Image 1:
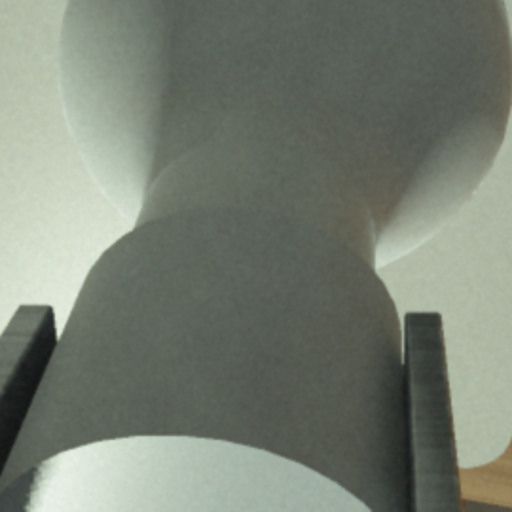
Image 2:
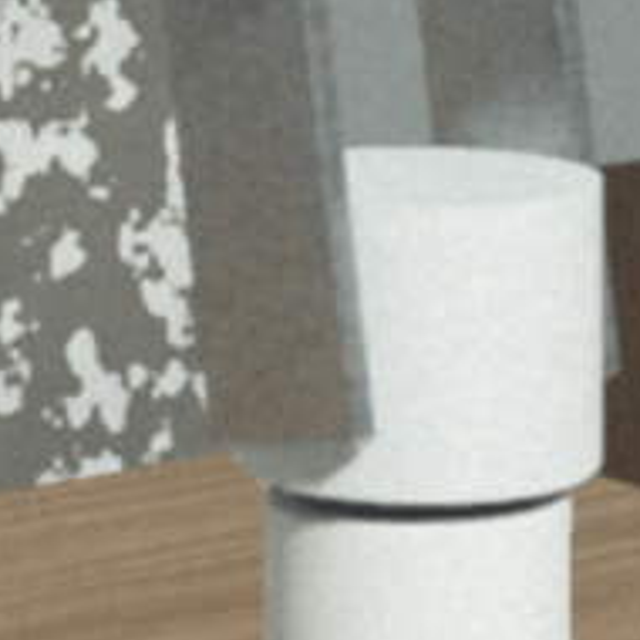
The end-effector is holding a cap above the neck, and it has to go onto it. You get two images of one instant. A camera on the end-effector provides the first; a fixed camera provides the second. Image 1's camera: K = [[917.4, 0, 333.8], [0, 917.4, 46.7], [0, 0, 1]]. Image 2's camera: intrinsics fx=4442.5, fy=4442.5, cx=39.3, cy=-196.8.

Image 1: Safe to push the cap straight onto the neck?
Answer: Yes. It's lined up and straight, so slide it straight on.
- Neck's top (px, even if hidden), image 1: (242, 319)
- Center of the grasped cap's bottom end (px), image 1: (238, 337)
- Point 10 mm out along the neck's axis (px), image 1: (227, 396)
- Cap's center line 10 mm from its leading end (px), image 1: (223, 418)
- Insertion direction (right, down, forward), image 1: [0.04, -0.45, 0.89]
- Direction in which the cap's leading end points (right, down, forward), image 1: [0.04, -0.45, 0.89]
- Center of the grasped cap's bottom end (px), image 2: (416, 461)
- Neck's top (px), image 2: (416, 490)
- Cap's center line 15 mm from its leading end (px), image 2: (416, 295)
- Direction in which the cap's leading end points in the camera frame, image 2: [0.01, 1.00, 0.08]
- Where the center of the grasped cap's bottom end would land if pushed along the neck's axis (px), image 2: (416, 490)
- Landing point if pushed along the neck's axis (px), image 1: (242, 319)
